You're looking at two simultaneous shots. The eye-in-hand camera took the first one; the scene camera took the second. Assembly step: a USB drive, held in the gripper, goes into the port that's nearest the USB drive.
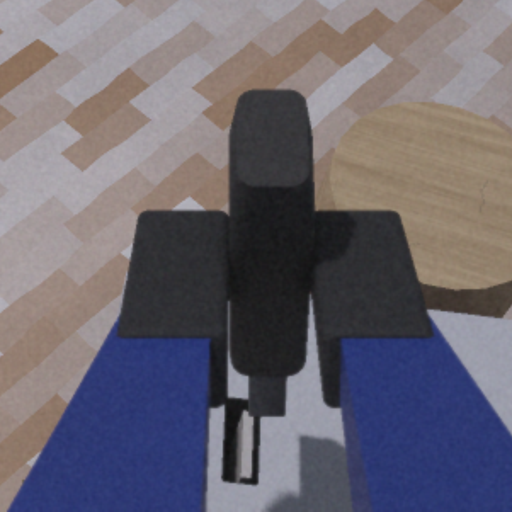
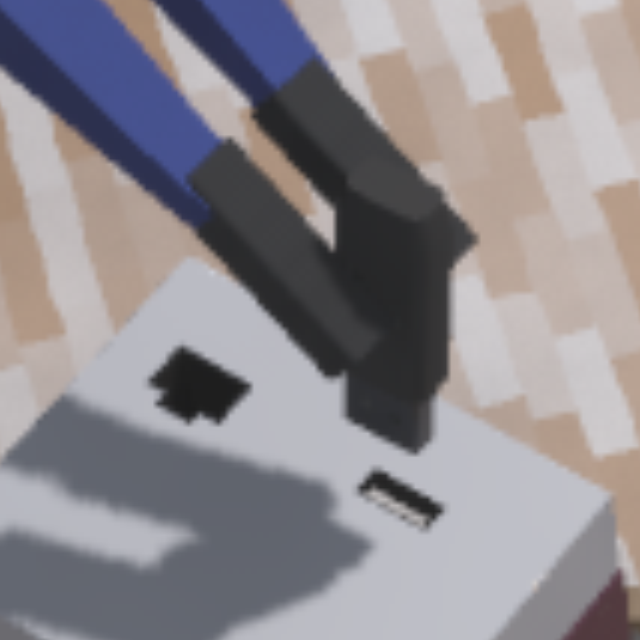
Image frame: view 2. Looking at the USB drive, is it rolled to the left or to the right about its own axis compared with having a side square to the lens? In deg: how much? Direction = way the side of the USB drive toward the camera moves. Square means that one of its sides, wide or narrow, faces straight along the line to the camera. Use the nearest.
34° left
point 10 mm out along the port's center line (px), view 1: (255, 403)
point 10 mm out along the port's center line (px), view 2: (394, 460)
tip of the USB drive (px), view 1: (266, 374)
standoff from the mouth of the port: 17.7 mm
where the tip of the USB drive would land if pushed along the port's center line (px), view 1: (241, 440)
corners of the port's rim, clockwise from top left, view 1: (225, 396), (261, 400), (258, 485), (221, 481)
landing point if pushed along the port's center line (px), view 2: (400, 499)
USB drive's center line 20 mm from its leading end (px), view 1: (268, 284)
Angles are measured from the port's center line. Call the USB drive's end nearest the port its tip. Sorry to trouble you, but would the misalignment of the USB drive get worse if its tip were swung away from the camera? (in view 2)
No
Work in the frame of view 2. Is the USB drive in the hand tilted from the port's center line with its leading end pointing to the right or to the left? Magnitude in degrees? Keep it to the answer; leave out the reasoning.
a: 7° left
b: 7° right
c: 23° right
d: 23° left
a
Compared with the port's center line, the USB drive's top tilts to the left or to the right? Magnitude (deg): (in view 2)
7° right
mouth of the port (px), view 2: (400, 499)
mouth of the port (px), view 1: (241, 440)
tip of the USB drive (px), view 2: (389, 428)
